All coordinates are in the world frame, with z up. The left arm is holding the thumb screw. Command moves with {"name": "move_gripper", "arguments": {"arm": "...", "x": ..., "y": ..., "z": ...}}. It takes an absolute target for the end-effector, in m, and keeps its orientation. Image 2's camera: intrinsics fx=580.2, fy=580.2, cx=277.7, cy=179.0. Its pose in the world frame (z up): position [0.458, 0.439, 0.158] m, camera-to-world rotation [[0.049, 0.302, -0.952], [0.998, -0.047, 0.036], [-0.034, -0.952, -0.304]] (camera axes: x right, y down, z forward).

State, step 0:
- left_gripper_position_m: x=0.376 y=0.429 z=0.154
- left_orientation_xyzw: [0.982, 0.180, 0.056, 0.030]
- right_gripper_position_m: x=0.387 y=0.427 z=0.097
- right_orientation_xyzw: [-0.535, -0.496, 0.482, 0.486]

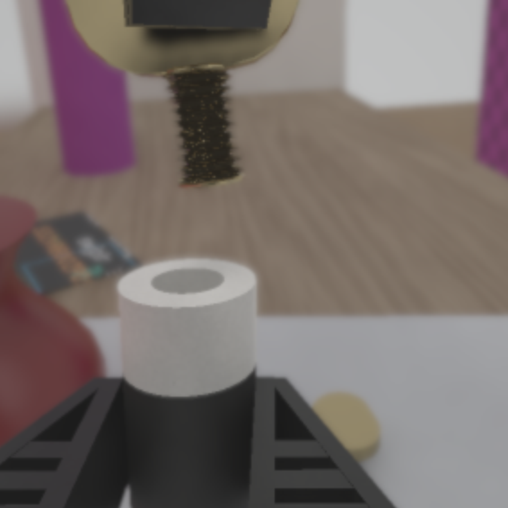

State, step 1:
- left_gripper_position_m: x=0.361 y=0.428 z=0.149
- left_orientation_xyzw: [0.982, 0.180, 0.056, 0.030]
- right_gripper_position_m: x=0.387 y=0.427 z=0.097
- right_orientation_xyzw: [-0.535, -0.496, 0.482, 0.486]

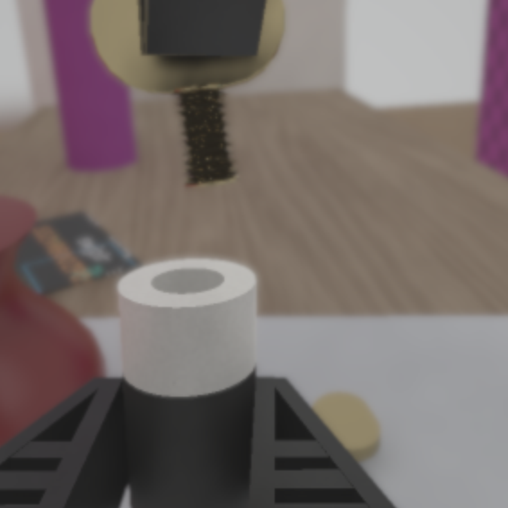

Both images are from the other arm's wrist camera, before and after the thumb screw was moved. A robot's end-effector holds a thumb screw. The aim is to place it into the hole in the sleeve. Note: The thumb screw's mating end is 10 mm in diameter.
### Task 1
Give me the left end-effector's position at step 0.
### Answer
x=0.376 y=0.429 z=0.154
